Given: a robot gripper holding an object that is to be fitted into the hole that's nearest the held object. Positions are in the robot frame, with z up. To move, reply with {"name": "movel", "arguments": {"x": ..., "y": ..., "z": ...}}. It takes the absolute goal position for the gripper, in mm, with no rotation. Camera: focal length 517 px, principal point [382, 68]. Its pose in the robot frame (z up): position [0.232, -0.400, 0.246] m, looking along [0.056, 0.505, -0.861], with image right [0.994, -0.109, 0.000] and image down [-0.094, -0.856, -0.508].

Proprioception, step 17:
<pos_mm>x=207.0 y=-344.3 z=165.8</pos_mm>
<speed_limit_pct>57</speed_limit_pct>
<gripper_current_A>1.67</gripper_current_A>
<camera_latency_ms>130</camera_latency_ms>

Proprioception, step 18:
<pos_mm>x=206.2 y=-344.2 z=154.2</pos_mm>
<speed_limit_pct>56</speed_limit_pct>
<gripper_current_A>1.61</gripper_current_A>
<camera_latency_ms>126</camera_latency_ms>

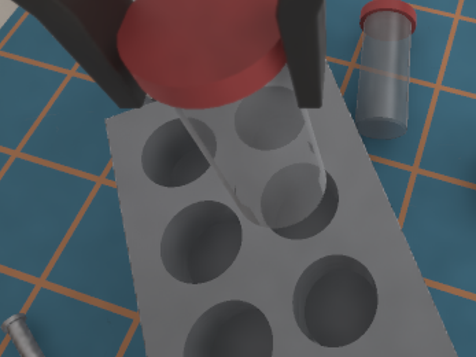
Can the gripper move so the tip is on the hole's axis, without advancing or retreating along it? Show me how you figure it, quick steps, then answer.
Now at x=206.2 y=-344.2 z=154.2
Move by x=-0.6 y=8.9 z=0.0
x: 206.2 - 0.6 = 205.6
y: -344.2 + 8.9 = -335.3
z: 154.2 + 0.0 = 154.2
Answer: {"name": "movel", "arguments": {"x": 205.6, "y": -335.3, "z": 154.2}}
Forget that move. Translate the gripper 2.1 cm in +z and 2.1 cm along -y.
{"name": "movel", "arguments": {"x": 206.2, "y": -365.2, "z": 175.2}}
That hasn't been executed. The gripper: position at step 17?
x=207.0 y=-344.3 z=165.8
